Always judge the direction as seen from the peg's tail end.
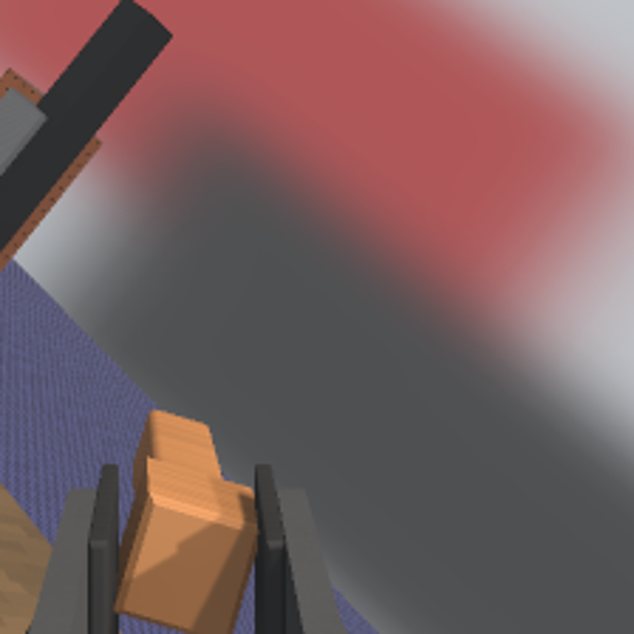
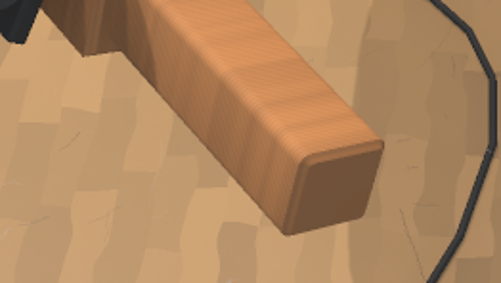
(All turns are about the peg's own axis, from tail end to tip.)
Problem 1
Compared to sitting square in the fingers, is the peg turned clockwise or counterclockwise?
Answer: Clockwise

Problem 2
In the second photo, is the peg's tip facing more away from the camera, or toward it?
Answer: Toward

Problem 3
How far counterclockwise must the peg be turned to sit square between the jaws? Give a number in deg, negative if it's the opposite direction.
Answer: +17
